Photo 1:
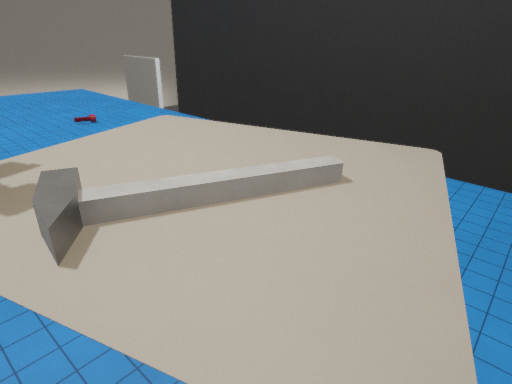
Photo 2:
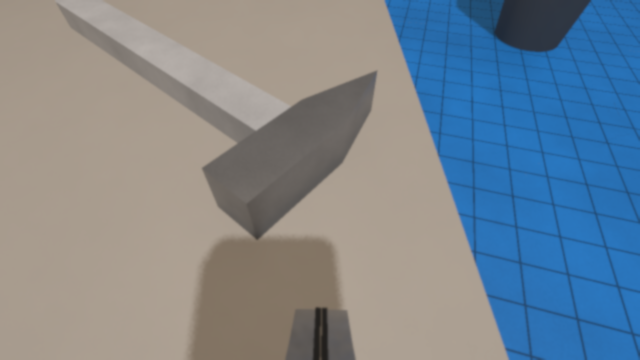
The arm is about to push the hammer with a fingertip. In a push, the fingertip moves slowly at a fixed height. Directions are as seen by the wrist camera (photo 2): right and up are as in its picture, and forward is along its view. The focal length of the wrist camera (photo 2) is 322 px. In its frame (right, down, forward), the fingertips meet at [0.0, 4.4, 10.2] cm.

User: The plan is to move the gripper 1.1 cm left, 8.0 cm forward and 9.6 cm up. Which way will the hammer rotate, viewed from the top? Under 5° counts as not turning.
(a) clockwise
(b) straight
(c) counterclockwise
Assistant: c

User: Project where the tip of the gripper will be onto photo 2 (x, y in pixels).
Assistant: [300, 87]

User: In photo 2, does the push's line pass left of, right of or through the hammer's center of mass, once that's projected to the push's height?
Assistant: Right of it
